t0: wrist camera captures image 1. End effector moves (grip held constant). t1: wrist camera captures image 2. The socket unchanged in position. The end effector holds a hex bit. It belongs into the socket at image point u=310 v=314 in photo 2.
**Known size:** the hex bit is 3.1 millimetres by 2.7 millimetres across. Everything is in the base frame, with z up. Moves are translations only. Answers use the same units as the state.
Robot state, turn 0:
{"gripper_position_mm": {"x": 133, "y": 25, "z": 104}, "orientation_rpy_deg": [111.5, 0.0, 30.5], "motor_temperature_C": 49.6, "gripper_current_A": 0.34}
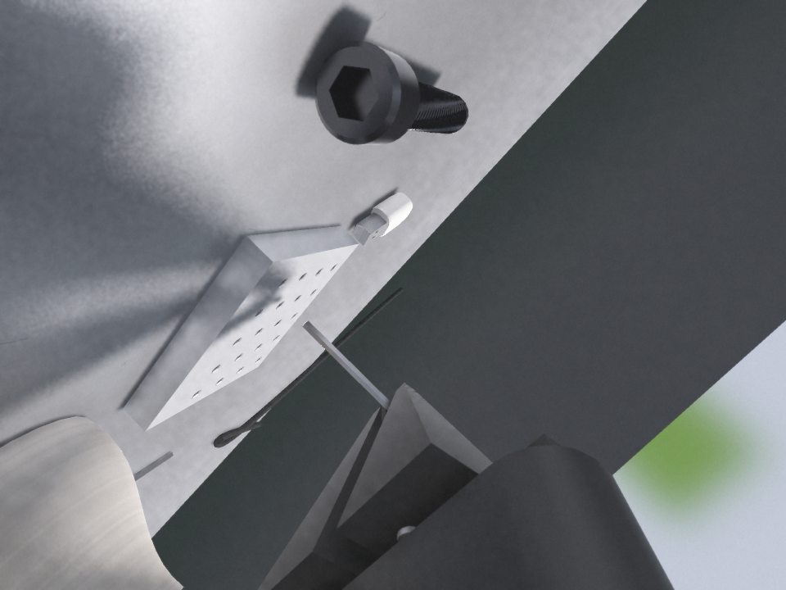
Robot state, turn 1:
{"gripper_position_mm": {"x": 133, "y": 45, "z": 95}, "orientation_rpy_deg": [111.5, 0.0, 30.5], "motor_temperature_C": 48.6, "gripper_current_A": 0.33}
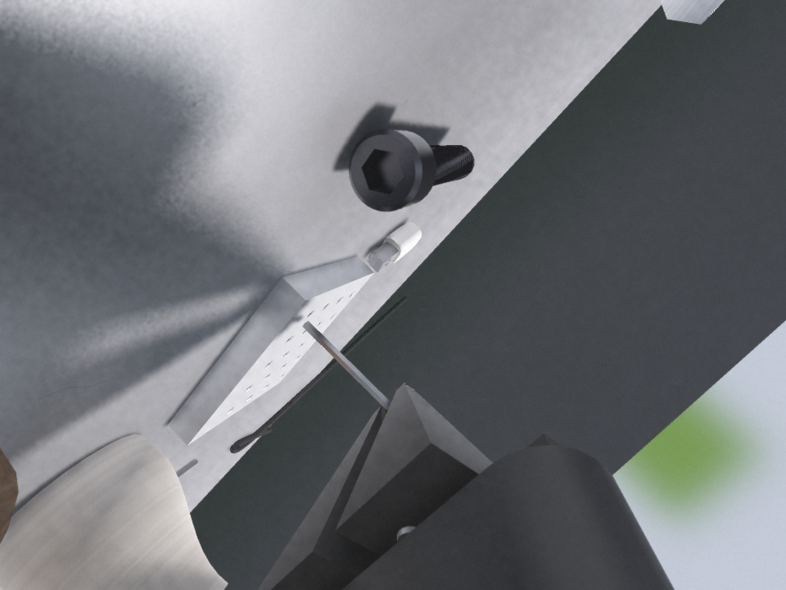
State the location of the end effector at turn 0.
{"x": 133, "y": 25, "z": 104}
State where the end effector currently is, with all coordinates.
{"x": 133, "y": 45, "z": 95}
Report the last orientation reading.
[111.5, 0.0, 30.5]
